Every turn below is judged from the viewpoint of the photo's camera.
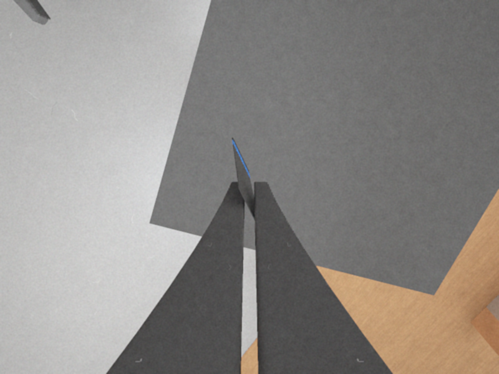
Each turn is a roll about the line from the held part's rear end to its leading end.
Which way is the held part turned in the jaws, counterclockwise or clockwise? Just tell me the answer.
counterclockwise

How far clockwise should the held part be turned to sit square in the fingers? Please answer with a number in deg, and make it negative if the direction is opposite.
24
